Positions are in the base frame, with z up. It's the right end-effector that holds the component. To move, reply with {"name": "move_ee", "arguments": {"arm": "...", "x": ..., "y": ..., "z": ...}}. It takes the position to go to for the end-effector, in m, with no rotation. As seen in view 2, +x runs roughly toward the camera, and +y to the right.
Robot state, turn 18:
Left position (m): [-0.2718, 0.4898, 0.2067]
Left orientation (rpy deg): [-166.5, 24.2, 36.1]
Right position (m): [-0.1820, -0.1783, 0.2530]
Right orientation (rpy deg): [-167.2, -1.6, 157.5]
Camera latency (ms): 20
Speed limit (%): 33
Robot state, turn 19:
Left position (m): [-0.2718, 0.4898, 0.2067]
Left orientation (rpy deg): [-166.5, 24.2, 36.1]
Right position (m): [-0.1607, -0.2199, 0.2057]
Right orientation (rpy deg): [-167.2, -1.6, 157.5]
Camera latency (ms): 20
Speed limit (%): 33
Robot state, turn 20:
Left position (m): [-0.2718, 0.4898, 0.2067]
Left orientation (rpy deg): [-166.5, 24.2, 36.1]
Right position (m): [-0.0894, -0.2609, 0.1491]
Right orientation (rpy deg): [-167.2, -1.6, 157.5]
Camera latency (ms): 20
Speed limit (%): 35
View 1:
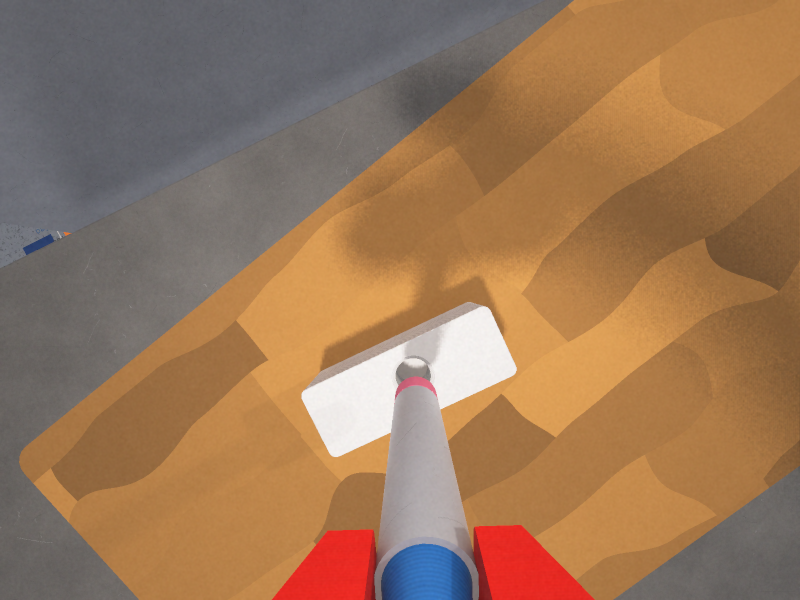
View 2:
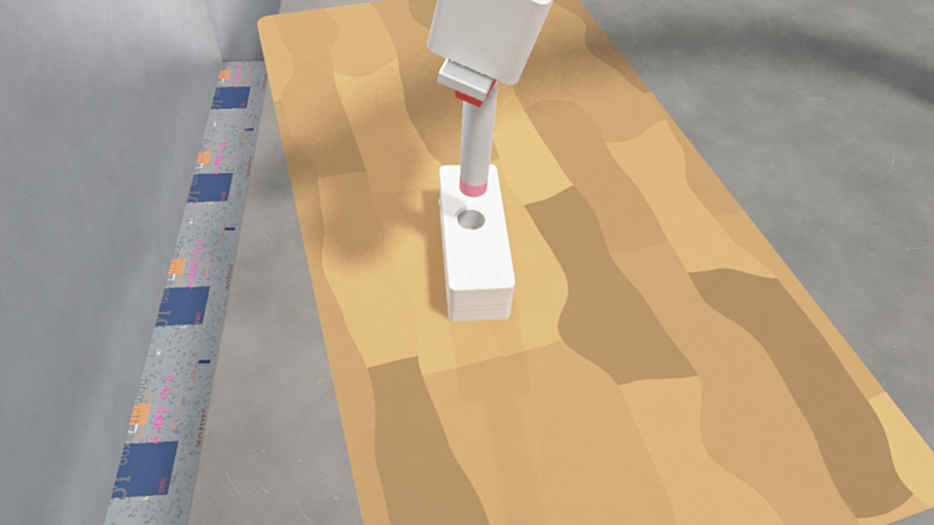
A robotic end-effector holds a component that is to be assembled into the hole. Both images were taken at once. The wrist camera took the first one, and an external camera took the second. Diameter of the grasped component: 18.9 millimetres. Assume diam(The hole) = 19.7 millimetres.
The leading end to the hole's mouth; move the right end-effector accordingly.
{"name": "move_ee", "arguments": {"arm": "right", "x": -0.0894, "y": -0.2608, "z": 0.1203}}
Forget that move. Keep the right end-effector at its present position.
{"name": "move_ee", "arguments": {"arm": "right", "x": -0.0894, "y": -0.2609, "z": 0.1491}}
